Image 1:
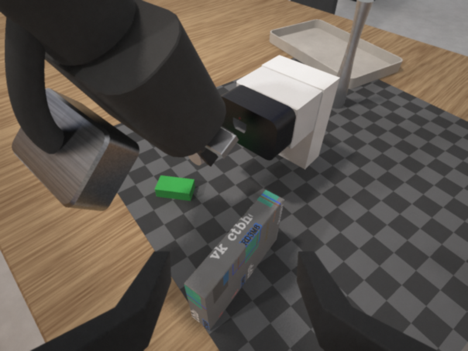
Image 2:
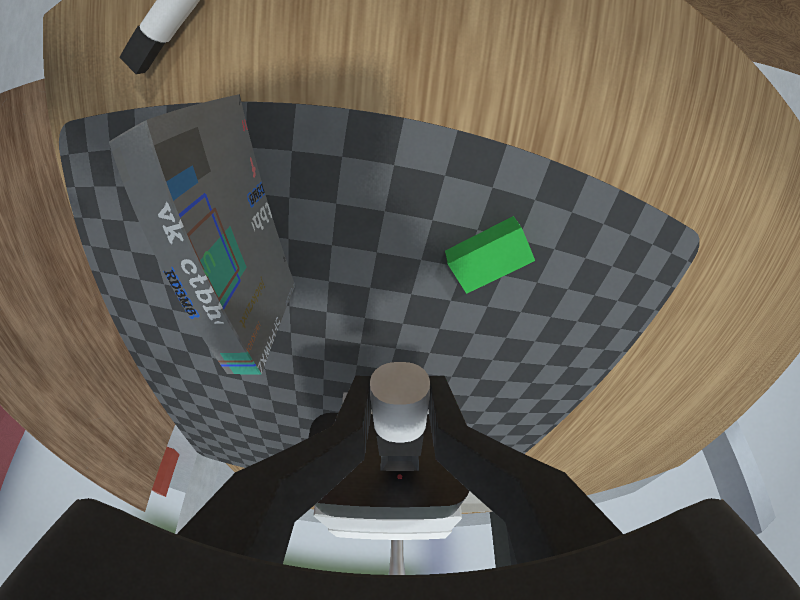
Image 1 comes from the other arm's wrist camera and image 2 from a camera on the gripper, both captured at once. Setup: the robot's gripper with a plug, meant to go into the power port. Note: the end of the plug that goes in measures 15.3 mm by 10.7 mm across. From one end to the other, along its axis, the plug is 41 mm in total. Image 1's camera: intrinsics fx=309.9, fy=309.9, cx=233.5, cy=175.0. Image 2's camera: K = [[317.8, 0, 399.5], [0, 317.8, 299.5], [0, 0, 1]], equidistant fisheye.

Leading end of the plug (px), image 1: (227, 133)
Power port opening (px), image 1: (239, 125)
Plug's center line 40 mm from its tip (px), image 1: (195, 156)
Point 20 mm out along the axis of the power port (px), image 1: (224, 135)
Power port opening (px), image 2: (399, 458)
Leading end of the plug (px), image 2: (400, 443)
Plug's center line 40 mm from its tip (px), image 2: (399, 384)
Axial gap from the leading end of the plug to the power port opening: 16 mm
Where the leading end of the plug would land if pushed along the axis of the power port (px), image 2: (400, 458)
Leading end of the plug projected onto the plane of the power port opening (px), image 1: (239, 125)
